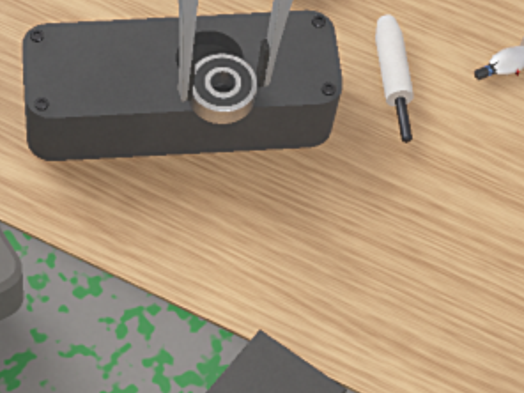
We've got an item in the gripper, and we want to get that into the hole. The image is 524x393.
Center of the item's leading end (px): x=221, y=95
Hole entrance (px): x=209, y=58
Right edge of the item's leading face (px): x=255, y=99
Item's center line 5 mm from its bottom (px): x=222, y=86
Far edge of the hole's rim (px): x=213, y=30
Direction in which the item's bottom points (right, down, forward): [0.00, 0.39, 0.92]
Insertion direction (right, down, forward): [0.00, 0.39, 0.92]
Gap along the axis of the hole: 2.2 mm
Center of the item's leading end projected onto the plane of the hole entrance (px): x=220, y=98
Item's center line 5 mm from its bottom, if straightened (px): x=222, y=86
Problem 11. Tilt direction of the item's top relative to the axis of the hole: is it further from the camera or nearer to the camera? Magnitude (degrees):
0 degrees
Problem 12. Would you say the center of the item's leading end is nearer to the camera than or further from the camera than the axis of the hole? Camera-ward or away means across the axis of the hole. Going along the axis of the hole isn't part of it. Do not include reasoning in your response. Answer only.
Nearer
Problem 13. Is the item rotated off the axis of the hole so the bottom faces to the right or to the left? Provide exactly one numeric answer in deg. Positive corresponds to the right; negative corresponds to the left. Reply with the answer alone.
0
